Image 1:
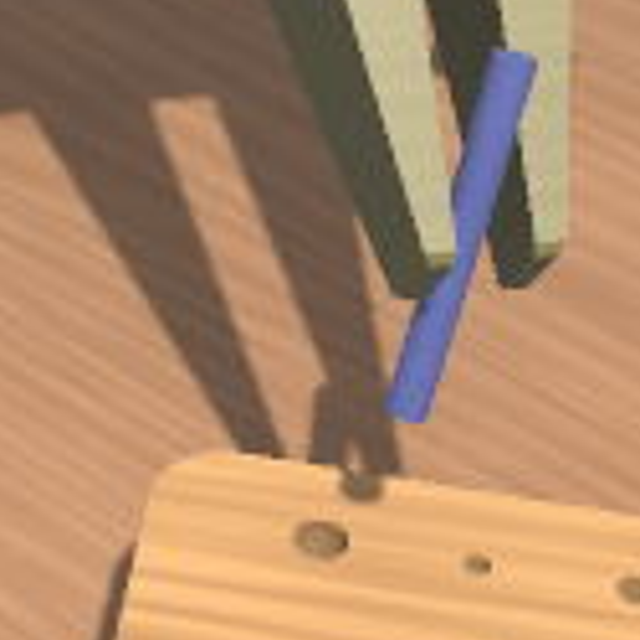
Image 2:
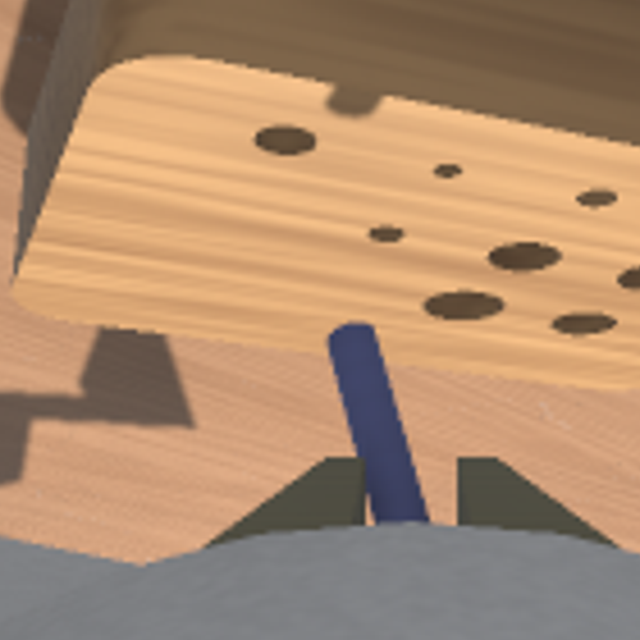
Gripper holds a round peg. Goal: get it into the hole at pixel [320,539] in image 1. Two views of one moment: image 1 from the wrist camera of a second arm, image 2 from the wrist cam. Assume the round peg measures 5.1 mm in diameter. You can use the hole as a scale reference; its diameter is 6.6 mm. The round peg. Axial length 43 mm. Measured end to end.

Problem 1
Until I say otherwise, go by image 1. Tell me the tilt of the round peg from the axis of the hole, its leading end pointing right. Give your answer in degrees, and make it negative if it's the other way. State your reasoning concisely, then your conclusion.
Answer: Leading end at (405, 412)
30 mm back along its center line: (481, 167)
If it were straight, that would be at (439, 200)
The difference has a component of 37.9 px right
At about 9.35 px/mm, that's 37.9 / 9.35 = 4.1 mm
Its back end leans asin(4.1 / 30) = 8° that way, so its leading end points left
Final answer: -8
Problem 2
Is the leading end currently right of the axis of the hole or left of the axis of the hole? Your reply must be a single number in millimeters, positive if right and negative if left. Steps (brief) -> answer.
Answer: Leading end at (405, 412), hole at (320, 539)
Gap along the axis ≈ 21.0 mm
Pushed straight in, it lands at (383, 547)
Its miss has a component of 63.2 px right
Scale that way ≈ 8.51 px/mm
Offset = 63.2 / 8.51 = 7.4 mm
Final answer: 7.4
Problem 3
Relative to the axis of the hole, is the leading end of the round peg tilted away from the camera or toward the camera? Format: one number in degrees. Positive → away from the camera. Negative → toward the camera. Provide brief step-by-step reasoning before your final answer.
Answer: If it were straight, the round peg would be seen about 49° from end-on
It's seen about 69° from end-on
Its back end leans 69 - 49 = 20° away from the camera, so its leading end points toward the camera
Final answer: -20
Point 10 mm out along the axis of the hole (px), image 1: (329, 477)
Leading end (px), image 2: (350, 337)
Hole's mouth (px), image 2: (285, 141)
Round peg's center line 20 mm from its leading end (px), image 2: (398, 508)
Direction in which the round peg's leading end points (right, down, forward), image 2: [-0.25, -0.79, 0.56]
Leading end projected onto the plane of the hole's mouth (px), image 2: (353, 151)
